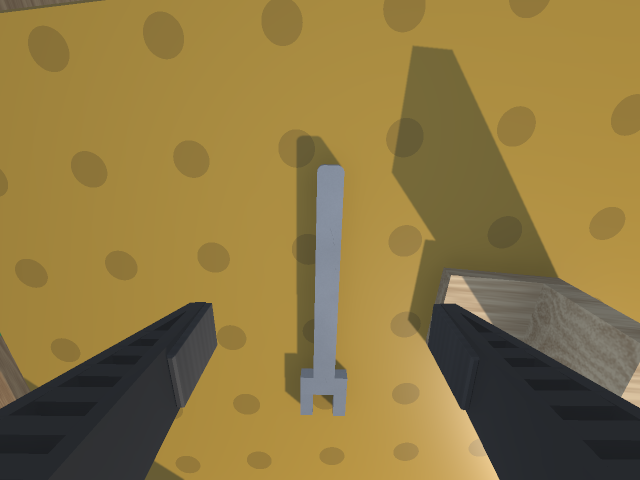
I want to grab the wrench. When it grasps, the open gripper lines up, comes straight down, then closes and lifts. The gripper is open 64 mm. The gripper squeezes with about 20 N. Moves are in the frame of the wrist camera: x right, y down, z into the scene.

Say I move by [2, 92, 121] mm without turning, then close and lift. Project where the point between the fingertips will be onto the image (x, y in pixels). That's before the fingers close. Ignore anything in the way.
[323, 403]

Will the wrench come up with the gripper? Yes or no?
Yes

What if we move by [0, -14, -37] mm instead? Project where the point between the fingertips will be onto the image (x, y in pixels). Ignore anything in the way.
[324, 305]

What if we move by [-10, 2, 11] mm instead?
[292, 319]

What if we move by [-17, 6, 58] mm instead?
[287, 302]

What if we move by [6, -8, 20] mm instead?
[339, 285]
